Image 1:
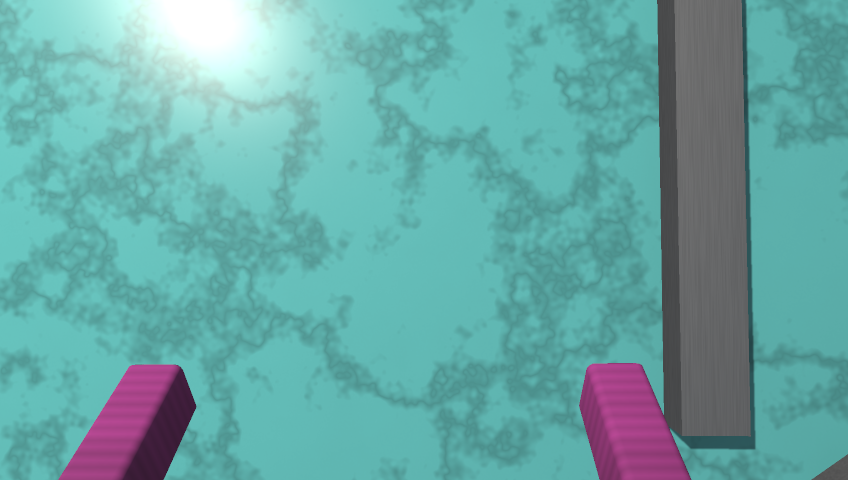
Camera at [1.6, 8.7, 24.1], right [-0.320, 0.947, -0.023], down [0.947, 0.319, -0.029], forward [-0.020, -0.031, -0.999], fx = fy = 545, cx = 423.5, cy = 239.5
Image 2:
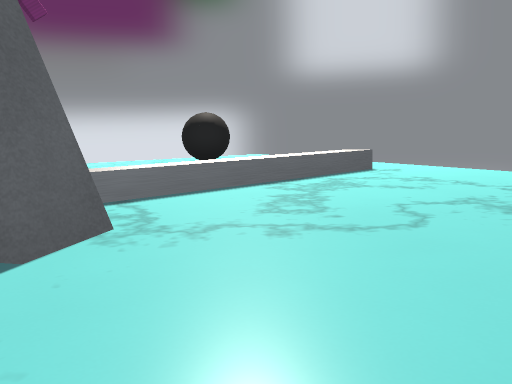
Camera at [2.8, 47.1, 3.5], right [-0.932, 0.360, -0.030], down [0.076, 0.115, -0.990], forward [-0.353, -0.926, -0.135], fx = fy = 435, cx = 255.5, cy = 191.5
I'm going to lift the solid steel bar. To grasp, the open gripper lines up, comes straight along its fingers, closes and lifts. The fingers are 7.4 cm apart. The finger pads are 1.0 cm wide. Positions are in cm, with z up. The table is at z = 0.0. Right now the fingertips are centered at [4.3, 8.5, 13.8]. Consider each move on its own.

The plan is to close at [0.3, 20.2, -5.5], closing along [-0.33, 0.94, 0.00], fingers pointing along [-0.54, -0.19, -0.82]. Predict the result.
A finger hits the table on the way in.

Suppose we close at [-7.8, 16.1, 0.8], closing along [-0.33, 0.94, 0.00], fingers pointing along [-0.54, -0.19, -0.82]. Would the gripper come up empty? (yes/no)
no

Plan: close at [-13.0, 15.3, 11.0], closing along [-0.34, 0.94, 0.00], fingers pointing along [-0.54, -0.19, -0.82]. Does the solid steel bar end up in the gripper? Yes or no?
No

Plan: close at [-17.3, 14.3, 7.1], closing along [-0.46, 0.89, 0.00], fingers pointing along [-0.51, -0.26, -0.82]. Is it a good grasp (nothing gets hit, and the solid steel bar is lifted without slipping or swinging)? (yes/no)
no

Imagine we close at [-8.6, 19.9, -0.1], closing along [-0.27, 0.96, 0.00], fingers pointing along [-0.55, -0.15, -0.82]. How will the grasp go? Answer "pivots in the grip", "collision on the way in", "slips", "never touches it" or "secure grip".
collision on the way in

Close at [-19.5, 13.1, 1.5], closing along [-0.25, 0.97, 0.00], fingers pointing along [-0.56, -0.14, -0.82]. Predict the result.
It swings in the fingers, since they grip too far from its center of mass.

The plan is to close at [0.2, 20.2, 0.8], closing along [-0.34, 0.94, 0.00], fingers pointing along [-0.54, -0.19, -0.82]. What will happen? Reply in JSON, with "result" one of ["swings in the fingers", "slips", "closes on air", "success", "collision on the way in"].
{"result": "swings in the fingers"}

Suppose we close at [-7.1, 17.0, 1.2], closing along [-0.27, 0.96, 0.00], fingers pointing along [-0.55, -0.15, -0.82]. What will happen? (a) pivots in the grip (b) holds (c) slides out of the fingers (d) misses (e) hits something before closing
b

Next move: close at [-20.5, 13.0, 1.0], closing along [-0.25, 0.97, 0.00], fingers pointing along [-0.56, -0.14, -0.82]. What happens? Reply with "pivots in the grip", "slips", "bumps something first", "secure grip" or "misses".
pivots in the grip
